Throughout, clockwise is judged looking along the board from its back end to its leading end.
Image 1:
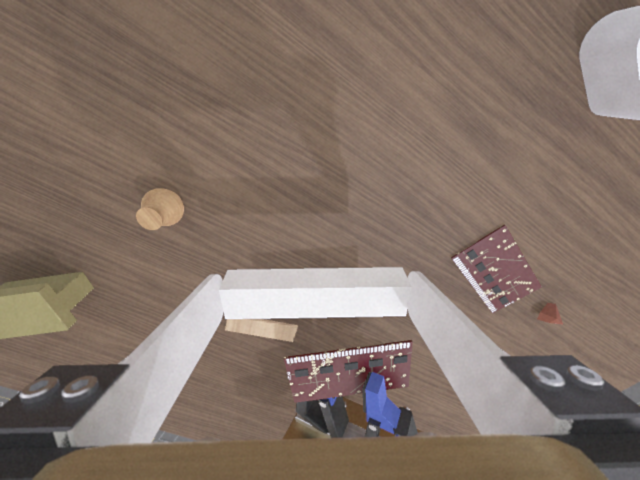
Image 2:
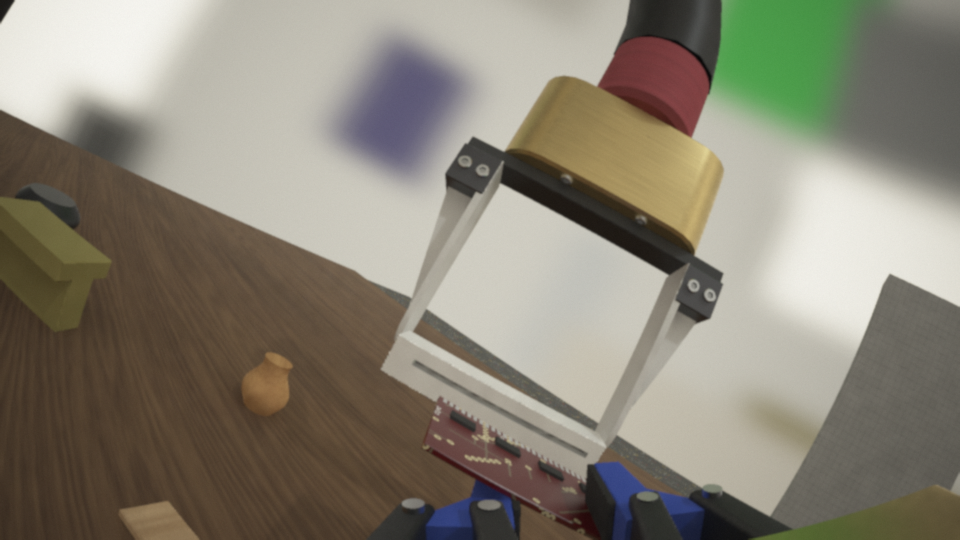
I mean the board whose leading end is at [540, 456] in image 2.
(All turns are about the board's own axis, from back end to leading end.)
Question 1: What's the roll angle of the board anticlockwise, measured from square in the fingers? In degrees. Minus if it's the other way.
-32
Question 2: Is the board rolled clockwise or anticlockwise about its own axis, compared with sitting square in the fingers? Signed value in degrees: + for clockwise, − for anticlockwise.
32
